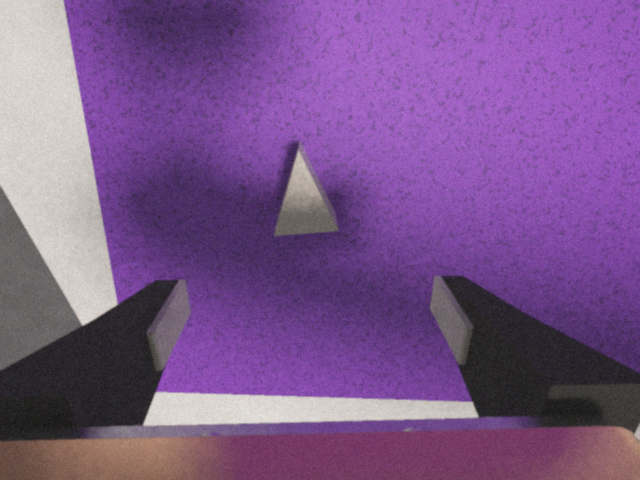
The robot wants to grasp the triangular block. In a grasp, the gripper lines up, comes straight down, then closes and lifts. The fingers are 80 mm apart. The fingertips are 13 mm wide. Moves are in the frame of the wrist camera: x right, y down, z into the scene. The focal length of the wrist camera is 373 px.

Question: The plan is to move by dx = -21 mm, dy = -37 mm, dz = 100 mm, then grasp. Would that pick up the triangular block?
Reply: Yes
